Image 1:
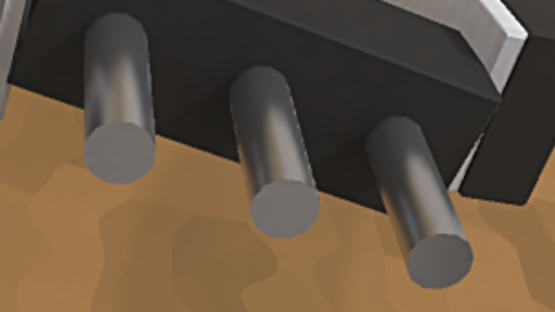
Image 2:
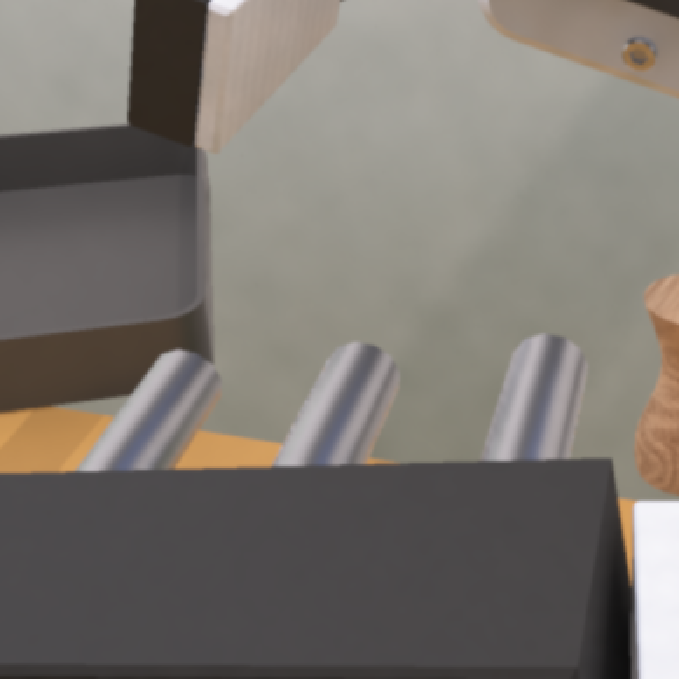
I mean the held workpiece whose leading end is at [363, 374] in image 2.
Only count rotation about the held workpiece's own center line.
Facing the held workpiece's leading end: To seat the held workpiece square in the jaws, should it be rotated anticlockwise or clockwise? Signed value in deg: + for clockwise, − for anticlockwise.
-7
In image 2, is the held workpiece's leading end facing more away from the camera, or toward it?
Away
